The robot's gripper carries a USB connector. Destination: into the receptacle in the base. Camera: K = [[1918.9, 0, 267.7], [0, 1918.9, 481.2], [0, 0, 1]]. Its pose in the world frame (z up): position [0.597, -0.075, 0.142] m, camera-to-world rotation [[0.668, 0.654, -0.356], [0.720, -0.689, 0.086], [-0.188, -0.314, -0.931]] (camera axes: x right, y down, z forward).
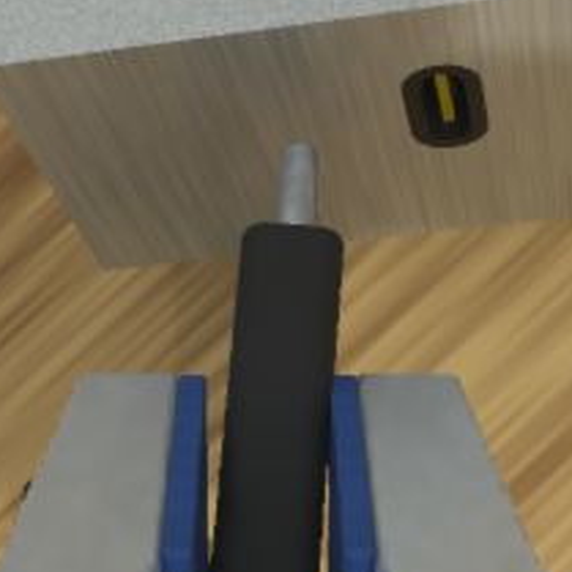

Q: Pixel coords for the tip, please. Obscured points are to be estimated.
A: x=300, y=169

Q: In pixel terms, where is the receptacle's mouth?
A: x=445, y=107

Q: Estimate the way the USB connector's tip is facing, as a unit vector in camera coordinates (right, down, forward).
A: [0.08, -0.95, 0.30]

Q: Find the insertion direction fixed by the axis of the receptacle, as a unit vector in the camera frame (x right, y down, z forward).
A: [-0.03, -0.94, 0.33]

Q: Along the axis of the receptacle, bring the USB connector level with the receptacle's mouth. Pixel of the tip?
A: x=297, y=106

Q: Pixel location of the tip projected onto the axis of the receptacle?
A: x=450, y=171

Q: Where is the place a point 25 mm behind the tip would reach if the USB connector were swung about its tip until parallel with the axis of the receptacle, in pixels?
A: x=316, y=523

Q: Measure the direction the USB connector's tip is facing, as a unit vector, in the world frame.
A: [-0.67, 0.74, 0.00]

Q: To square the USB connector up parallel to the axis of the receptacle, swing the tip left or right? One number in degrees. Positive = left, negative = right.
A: 7

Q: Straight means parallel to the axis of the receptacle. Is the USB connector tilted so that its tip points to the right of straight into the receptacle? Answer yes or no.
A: yes

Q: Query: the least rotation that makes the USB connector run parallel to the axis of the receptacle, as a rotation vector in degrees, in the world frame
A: [0, 0, 7]

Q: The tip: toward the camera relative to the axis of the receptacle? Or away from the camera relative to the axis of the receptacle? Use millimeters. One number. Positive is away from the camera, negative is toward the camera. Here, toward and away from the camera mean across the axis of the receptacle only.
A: -1.6

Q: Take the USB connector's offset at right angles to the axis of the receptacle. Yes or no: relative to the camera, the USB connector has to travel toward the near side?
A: No

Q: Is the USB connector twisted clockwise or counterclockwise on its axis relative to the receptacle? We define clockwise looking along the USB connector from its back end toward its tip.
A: Clockwise

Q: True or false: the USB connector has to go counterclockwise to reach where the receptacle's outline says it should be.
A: True.

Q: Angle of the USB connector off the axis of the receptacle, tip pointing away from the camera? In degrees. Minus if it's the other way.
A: -1

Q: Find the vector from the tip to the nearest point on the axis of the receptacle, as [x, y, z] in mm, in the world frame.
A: [6.4, 7.4, -2.7]
